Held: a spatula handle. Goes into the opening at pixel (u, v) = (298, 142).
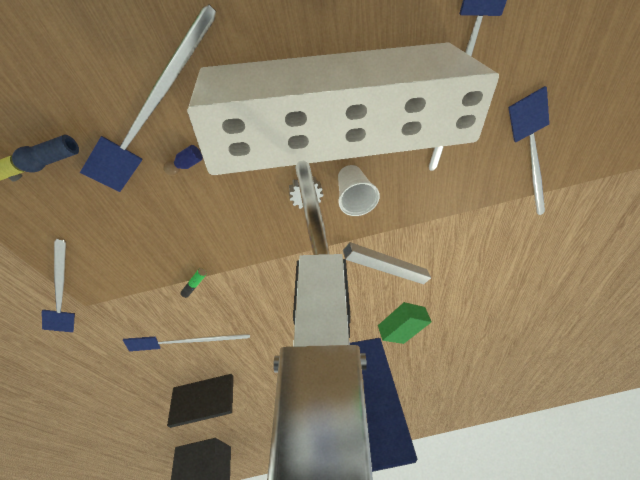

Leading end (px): (301, 162)
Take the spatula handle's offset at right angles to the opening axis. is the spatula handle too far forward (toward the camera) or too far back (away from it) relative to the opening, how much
too far back, 12 mm
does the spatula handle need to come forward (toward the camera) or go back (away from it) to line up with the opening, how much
forward, 12 mm
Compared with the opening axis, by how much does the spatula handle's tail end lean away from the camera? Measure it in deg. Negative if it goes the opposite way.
+2.4
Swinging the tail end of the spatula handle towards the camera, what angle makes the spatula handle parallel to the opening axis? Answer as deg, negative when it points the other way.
+2.4
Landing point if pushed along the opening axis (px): (300, 159)
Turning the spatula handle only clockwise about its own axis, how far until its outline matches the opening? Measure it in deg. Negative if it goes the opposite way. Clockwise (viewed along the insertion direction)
0.0
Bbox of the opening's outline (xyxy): [287, 135, 308, 149]
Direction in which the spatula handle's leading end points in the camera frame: [-0.16, -0.73, 0.67]
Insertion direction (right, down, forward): [-0.15, -0.70, 0.70]
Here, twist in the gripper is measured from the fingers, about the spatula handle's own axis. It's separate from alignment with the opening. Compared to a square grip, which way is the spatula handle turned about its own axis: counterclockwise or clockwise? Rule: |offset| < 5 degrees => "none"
none
